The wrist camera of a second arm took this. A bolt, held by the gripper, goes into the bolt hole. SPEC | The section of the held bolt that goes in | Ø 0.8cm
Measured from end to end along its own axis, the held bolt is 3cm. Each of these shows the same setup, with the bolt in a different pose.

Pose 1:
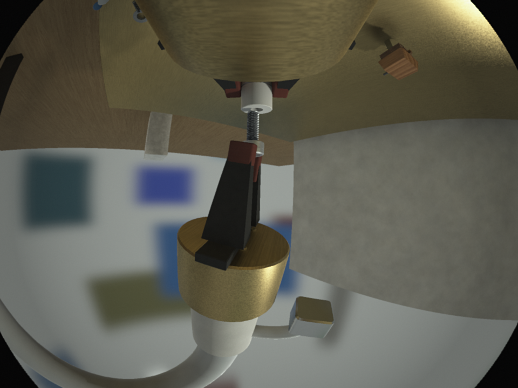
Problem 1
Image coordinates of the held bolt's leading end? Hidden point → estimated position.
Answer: (253, 112)
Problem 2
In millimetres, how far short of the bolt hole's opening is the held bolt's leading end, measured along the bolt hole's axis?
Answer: 2.6 mm

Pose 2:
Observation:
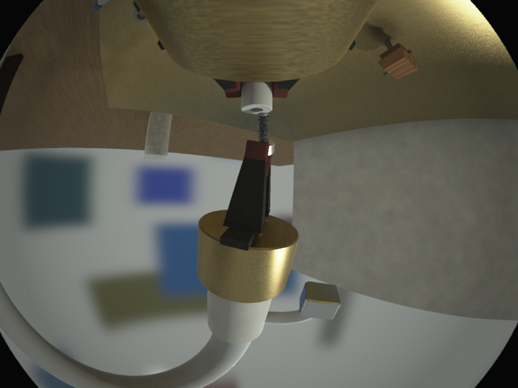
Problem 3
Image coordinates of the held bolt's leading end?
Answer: (262, 113)
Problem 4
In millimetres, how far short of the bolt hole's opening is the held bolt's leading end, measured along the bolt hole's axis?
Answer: 3.0 mm

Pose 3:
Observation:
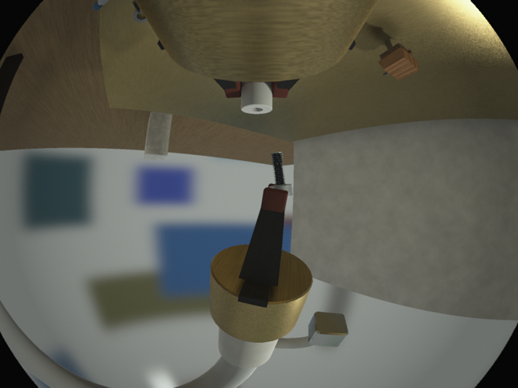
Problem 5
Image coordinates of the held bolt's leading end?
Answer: (276, 152)
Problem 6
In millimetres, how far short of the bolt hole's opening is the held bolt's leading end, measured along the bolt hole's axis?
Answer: 30.3 mm

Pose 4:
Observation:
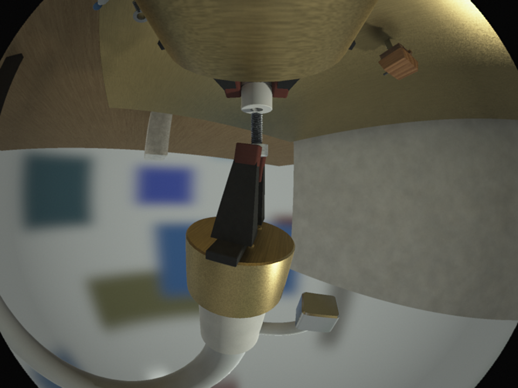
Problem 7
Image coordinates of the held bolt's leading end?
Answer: (256, 113)
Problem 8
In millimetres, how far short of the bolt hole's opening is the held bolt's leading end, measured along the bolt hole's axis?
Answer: 2.9 mm

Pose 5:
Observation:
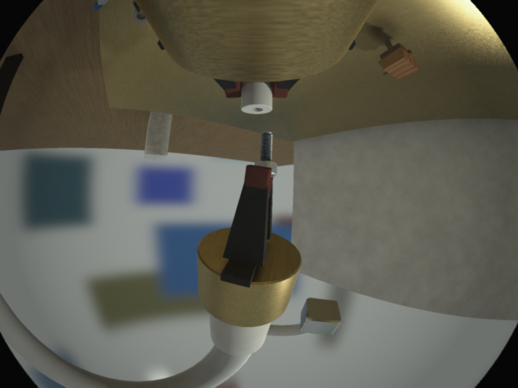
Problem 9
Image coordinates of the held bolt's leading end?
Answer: (266, 133)
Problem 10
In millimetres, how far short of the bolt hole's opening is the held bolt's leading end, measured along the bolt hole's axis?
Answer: 16.3 mm

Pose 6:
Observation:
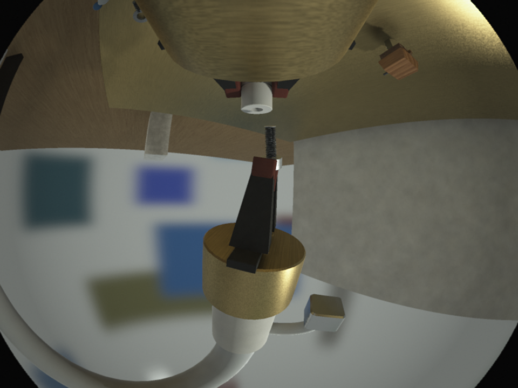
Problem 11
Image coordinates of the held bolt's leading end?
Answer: (270, 125)
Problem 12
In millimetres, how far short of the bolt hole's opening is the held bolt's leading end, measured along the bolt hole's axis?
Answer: 12.1 mm

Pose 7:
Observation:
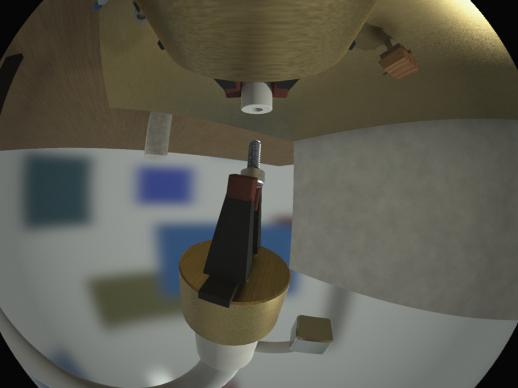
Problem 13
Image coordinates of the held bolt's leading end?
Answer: (255, 142)
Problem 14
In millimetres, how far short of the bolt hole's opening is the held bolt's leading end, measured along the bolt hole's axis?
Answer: 23.6 mm

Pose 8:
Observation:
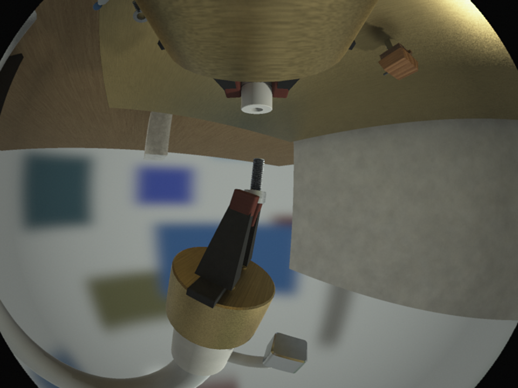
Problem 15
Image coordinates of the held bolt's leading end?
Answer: (259, 159)
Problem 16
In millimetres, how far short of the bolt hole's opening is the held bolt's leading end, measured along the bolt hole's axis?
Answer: 34.8 mm
